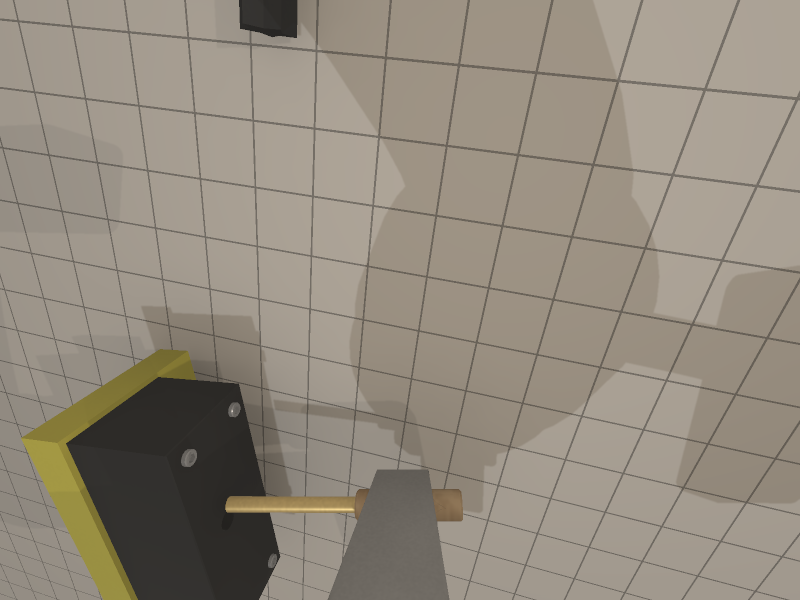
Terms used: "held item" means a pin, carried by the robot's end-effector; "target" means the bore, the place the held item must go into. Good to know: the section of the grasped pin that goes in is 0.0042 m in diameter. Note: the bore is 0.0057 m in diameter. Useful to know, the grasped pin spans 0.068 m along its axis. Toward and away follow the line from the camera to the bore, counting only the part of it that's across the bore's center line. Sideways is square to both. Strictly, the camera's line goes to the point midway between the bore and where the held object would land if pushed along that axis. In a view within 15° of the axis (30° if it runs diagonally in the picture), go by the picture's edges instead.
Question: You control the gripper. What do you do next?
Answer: Swing the pin's rear end 7° down in the image and 5° closer to the camera, pivoting on its tip. Shift the pin 4.0 mm down in the image and 4.4 mm farther from the camera. Then guide it straight in.

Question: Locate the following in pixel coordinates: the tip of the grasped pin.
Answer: [229, 504]

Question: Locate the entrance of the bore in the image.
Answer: [227, 519]

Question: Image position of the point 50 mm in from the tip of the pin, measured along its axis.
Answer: [399, 504]

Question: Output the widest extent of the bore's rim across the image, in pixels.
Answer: 23 px

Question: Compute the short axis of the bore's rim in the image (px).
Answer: 10 px

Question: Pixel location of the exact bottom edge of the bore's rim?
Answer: [224, 530]

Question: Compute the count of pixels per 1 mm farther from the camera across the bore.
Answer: 1.8

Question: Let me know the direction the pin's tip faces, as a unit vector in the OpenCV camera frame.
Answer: [-1.00, 0.04, 0.08]

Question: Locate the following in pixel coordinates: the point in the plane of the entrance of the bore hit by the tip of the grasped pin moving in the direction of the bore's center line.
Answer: [224, 503]

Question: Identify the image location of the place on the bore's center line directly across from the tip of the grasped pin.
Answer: [232, 520]

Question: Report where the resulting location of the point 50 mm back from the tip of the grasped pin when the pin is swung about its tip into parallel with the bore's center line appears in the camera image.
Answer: [395, 530]

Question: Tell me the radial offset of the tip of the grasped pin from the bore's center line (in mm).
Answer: 5.9 mm
